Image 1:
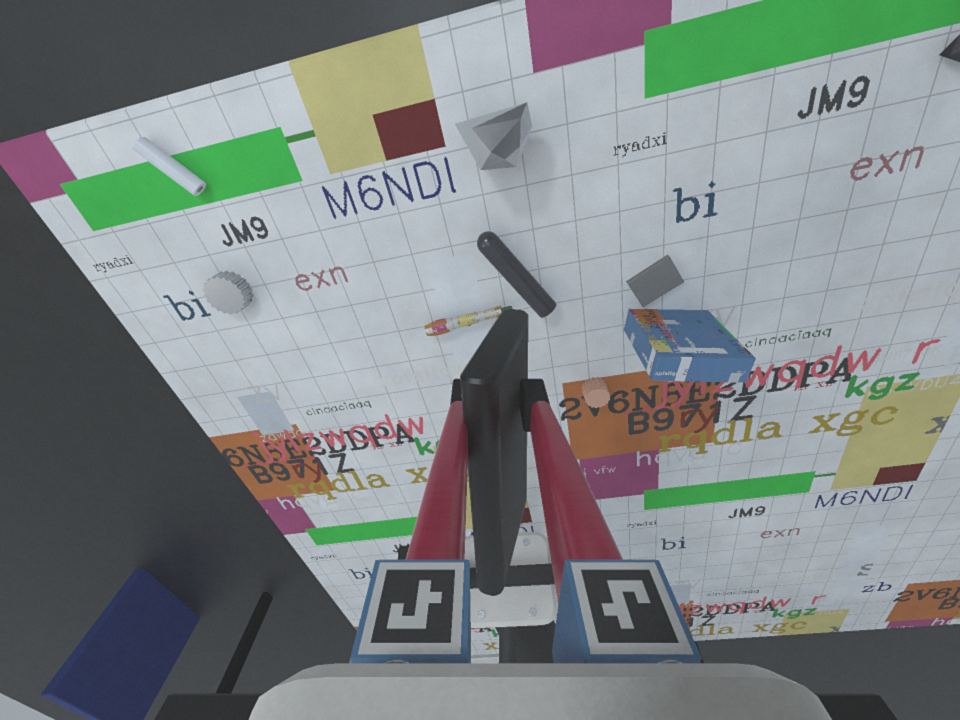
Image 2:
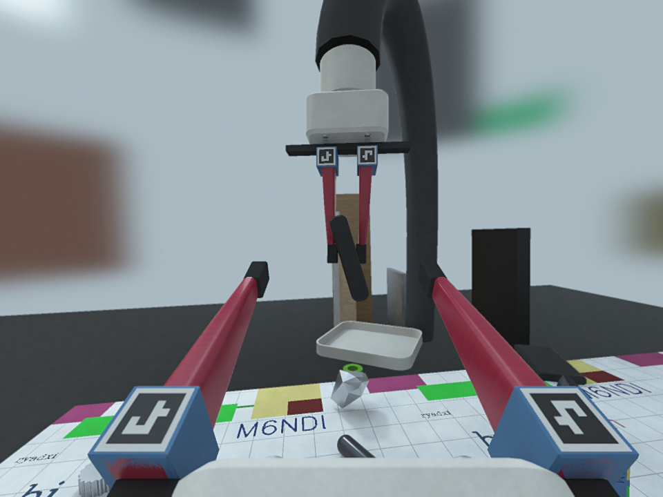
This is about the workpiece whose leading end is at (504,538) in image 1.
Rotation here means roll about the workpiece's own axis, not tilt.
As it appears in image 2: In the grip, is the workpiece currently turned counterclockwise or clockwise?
Counterclockwise

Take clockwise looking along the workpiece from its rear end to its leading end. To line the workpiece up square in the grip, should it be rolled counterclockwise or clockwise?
Counterclockwise

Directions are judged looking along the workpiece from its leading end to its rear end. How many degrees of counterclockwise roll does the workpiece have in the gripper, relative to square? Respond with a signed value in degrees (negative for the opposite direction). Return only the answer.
17
